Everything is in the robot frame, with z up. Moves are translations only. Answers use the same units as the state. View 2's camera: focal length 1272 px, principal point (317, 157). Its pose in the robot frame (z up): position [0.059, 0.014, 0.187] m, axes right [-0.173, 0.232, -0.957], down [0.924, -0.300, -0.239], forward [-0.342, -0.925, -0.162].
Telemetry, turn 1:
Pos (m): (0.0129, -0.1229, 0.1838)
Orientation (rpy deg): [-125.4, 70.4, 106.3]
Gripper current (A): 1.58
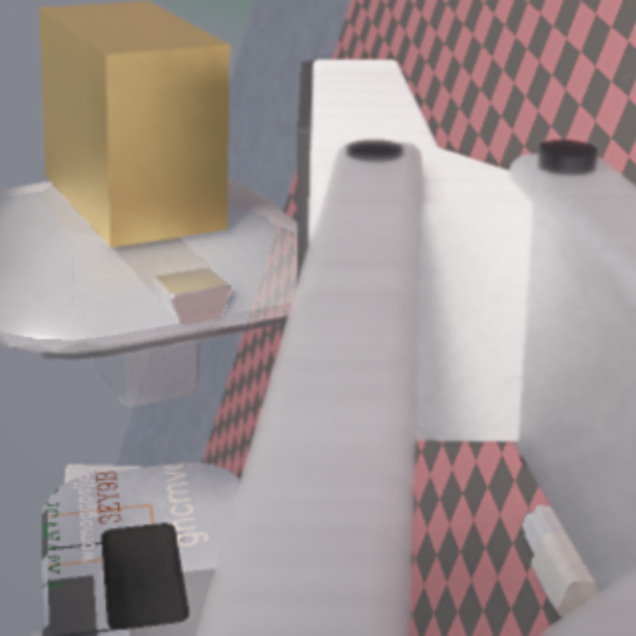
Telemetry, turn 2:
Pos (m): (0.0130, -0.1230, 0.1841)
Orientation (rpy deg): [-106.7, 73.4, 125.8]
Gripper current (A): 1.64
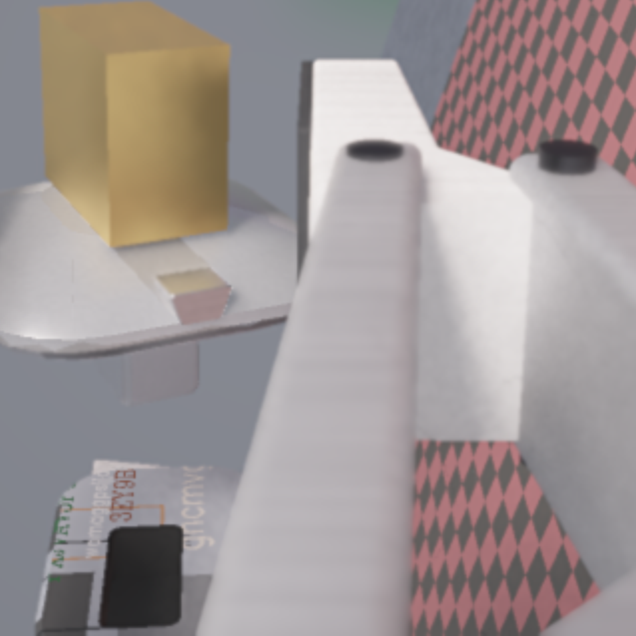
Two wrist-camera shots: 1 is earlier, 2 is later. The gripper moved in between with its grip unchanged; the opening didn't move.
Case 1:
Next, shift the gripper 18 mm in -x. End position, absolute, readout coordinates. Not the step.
(-0.0050, -0.1230, 0.1841)
